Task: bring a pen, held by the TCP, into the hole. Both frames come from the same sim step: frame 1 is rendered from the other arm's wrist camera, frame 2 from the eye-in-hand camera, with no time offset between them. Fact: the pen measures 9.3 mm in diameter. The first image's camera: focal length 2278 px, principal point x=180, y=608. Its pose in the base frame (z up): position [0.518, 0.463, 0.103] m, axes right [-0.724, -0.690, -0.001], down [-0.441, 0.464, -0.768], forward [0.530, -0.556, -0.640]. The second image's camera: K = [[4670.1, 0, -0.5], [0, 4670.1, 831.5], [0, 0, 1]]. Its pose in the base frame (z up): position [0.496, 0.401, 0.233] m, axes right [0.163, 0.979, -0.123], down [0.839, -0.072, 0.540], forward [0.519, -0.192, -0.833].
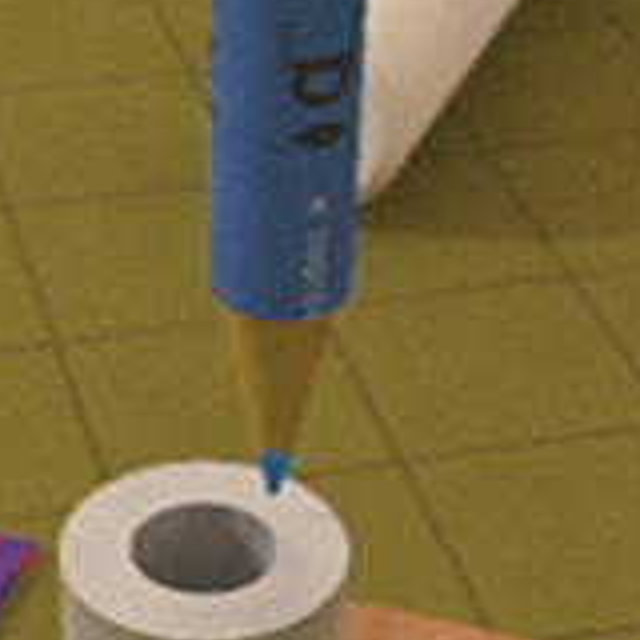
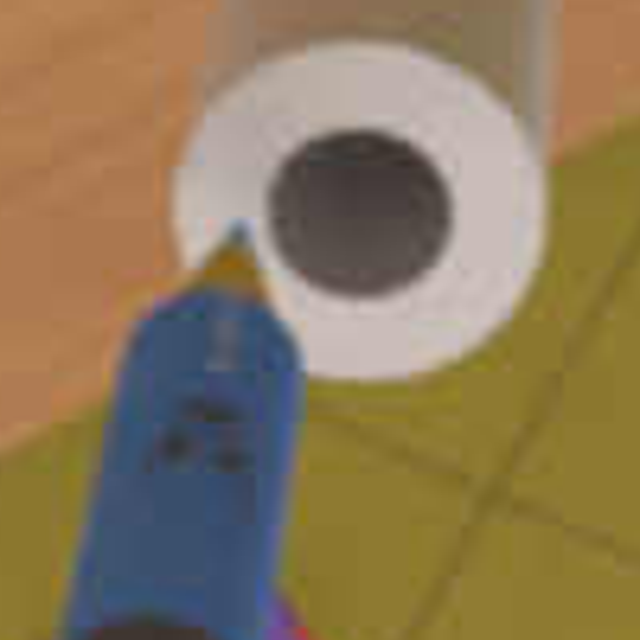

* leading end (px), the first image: x=273, y=491
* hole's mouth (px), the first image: x=203, y=547
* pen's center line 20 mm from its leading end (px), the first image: x=281, y=236
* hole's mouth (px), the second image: x=359, y=214
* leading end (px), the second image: x=240, y=228
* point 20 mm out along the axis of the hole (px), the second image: x=335, y=388
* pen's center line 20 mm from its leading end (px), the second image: x=207, y=403
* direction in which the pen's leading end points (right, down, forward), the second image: [0.12, -0.54, 0.83]
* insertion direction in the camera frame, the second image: [0.12, -0.54, 0.83]
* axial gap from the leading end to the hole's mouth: 1.8 mm
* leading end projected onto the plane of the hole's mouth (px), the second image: x=242, y=213
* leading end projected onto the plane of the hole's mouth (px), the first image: x=272, y=512

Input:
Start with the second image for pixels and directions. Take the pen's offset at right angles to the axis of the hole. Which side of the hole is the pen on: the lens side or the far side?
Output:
the far side

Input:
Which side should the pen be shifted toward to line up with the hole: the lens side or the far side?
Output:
the lens side

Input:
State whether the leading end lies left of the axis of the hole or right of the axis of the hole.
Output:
left

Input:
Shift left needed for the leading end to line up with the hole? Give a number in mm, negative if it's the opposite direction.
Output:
-6.1

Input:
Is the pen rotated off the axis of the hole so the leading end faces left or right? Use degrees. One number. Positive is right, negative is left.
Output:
0

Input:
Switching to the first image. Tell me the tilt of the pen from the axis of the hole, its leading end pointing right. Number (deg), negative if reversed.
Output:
0
